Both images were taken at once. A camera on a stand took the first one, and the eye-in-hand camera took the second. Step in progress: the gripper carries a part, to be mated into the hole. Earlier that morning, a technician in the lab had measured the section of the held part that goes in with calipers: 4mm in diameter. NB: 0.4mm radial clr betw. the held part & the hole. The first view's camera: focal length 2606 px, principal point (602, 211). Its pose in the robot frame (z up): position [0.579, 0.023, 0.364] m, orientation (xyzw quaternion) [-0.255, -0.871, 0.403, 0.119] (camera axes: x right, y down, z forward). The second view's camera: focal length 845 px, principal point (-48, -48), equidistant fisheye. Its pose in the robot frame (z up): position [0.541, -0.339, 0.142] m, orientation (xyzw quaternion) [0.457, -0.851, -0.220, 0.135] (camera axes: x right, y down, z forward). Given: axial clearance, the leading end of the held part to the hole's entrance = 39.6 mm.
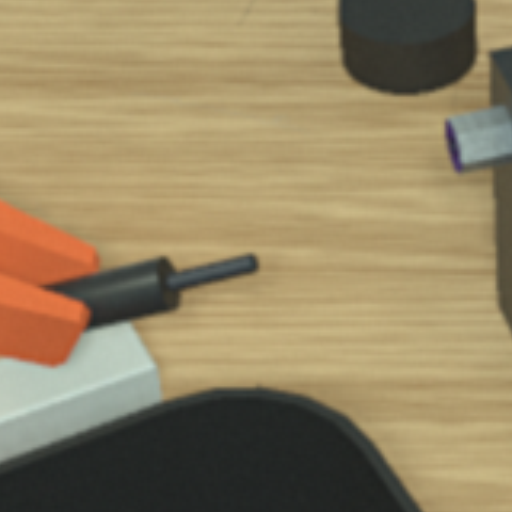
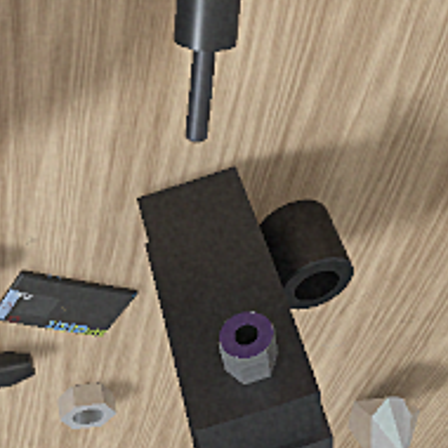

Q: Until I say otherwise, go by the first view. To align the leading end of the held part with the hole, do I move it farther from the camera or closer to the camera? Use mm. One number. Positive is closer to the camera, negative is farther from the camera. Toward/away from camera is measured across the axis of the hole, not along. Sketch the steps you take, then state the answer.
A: The first view: tip at (256, 262), hole at (453, 146)
The second view: tip at (195, 139), hole at (246, 334)
Let g be the gap along the axis, d the offset away from the first view's camera, and s the offset downward in the first view
s ≈ 13.0 mm
In the first view it looks 41.1 mm out along the axis: 0.98 g + 0.21 d = 41.1
In the second view it looks -1.1 mm across the axis (right is positive): 0.7 d - 0.72 s = -1.1
Solving: g = 39.4 mm, d = 11.8 mm
=> 11.8

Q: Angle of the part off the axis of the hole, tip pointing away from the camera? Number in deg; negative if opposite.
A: -27

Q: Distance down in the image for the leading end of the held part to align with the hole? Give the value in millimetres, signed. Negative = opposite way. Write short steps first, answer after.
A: Tip at (256, 262), hole at (453, 146)
Gap along the axis ≈ 39.6 mm
Pushed straight in, it lands at (455, 215)
Its miss has a component of 68.2 px down in the image
Scale that way ≈ 5.24 px/mm
Offset = 68.2 / 5.24 = 13.0 mm
=> -13.0
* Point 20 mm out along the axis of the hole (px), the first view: (351, 169)
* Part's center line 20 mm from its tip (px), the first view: (159, 285)
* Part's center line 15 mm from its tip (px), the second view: (203, 58)
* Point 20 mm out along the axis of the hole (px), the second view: (234, 279)
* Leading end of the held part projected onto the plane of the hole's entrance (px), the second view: (226, 266)
